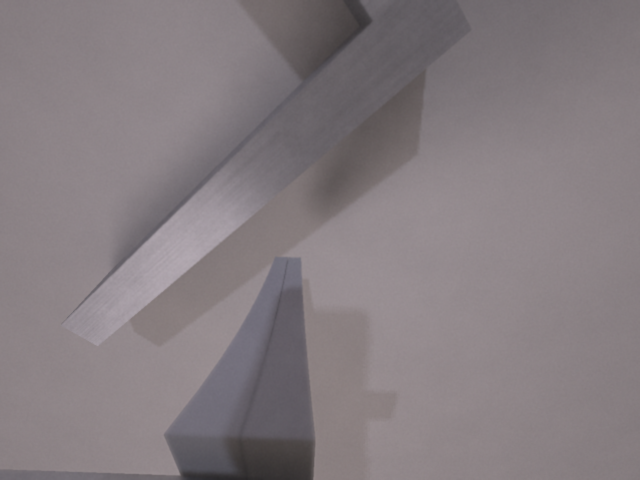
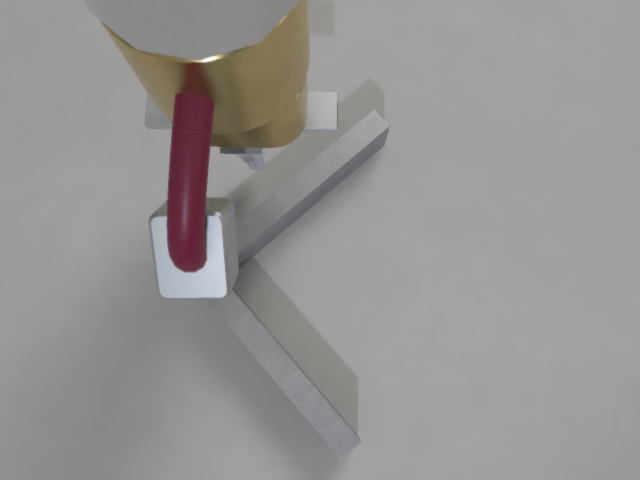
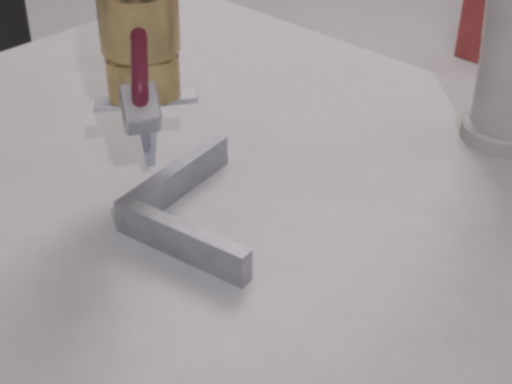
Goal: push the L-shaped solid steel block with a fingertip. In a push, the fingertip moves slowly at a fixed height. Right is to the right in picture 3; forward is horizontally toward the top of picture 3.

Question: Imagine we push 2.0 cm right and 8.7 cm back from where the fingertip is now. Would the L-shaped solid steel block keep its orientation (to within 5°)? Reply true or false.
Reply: false
